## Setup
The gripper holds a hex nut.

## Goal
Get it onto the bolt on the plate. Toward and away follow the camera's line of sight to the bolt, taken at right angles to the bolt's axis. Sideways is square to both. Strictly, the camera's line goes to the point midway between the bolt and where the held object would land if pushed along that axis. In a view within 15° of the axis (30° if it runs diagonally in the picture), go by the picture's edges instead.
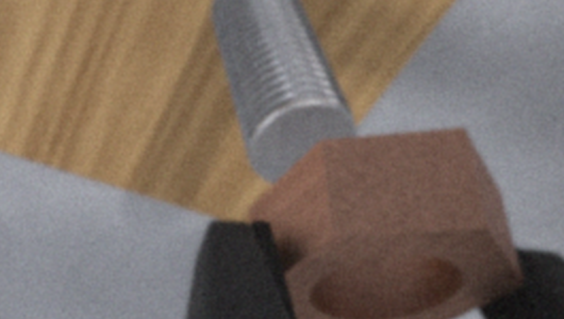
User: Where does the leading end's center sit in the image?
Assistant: (368, 198)
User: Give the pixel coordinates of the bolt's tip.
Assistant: (302, 147)
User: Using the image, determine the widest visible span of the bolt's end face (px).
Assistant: 106 px
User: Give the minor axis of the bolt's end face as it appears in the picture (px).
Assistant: 76 px
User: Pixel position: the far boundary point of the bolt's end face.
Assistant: (316, 181)
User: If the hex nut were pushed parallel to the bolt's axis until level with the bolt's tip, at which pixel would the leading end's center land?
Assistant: (335, 119)
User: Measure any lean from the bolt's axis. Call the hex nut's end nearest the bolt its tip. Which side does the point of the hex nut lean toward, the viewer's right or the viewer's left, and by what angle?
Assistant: The viewer's right, 10°
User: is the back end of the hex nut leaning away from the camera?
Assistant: yes
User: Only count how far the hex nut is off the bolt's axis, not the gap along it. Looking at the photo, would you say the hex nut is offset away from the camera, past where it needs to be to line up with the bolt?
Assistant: No
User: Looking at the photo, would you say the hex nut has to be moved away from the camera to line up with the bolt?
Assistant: Yes
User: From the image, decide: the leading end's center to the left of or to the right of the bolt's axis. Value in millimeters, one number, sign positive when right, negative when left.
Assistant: 5
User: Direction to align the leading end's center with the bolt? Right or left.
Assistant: Left
